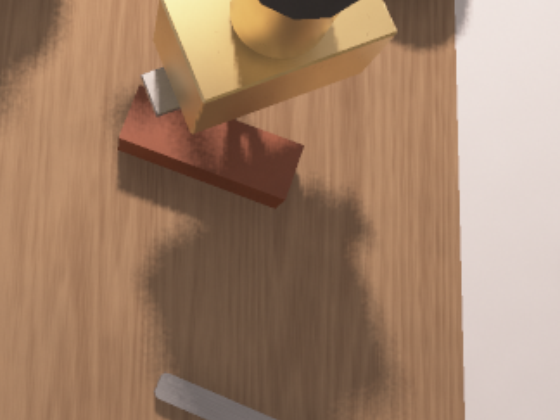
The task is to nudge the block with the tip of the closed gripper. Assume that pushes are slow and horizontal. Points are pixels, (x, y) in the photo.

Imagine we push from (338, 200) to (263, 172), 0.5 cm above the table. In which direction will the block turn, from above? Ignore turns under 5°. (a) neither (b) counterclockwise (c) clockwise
a
